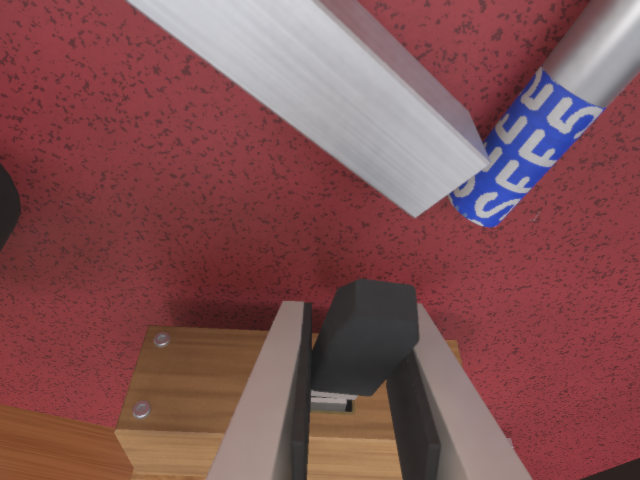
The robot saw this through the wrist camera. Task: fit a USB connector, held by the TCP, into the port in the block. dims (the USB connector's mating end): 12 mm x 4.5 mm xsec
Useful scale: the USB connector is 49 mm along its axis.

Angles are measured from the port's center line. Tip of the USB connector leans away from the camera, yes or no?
Yes
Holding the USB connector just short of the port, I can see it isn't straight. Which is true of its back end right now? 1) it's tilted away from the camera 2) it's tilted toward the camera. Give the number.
2
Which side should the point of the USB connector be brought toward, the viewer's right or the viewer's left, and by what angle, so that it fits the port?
The viewer's right, 7°
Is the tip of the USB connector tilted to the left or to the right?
The tip is tilted to the left.
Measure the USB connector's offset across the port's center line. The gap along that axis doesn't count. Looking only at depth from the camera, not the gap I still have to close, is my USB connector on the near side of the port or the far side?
It's on the near side.
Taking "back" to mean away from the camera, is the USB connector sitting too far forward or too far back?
too far forward
